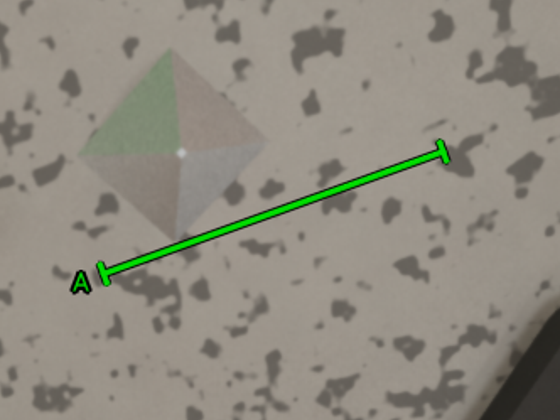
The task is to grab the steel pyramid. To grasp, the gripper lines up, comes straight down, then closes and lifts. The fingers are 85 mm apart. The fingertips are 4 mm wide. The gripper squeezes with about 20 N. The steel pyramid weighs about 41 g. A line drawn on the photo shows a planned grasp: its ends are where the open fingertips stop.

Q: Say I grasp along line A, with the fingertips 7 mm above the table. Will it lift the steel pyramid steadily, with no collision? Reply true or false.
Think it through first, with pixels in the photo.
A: Open fingertips: (103, 273) and (443, 151)
Way in: clear.
Between the pads: nothing. They close 6 mm short of it.
Answer: false
